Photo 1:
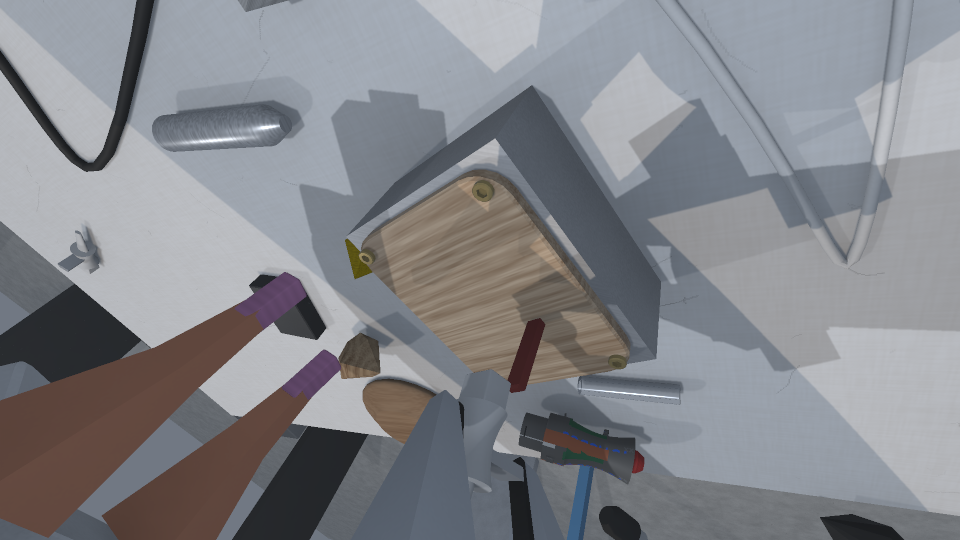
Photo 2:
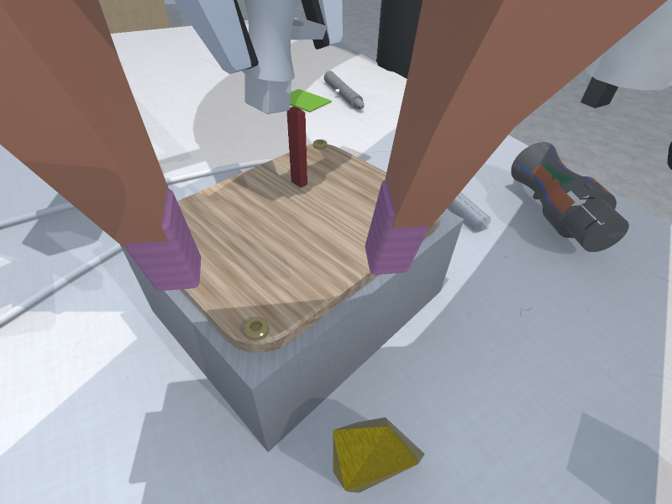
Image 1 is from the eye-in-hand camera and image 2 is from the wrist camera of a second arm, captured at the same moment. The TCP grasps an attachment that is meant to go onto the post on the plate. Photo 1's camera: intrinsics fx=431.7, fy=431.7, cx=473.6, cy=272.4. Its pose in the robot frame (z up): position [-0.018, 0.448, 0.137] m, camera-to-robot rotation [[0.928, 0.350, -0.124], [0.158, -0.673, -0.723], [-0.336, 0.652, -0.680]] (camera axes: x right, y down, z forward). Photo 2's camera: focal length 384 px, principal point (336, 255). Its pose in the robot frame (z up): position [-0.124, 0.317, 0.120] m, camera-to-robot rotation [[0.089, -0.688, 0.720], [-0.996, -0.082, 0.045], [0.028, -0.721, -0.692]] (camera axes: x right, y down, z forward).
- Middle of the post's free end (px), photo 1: (514, 390)
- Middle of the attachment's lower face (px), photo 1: (488, 378)
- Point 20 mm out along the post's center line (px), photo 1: (493, 456)
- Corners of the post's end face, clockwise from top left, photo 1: (508, 389), (517, 388), (520, 391), (511, 393)
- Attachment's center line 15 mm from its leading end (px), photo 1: (474, 432)
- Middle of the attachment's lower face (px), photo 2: (267, 106)
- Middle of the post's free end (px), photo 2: (295, 108)
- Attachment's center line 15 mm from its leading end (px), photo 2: (269, 48)
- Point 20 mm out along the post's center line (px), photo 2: (292, 35)
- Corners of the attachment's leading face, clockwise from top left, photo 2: (244, 102), (267, 99), (290, 110), (267, 114)
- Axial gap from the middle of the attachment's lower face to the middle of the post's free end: 0.004 m
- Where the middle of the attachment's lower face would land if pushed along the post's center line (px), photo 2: (268, 118)
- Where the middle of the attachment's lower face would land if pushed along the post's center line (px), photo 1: (492, 368)

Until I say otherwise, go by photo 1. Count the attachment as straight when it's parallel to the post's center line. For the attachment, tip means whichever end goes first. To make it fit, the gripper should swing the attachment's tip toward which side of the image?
Right

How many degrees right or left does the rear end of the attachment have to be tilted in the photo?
6° left.

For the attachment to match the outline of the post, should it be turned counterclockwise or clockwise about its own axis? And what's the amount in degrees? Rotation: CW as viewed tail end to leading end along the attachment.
2 degrees clockwise

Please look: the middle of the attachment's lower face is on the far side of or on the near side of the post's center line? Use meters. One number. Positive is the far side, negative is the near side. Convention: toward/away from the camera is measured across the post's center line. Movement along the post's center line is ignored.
-0.007

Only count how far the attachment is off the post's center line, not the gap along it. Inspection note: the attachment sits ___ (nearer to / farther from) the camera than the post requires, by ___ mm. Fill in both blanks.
Nearer to, 7 mm

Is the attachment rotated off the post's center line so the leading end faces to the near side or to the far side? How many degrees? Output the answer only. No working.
7 degrees to the near side

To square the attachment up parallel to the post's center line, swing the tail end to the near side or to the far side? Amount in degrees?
7 degrees to the near side
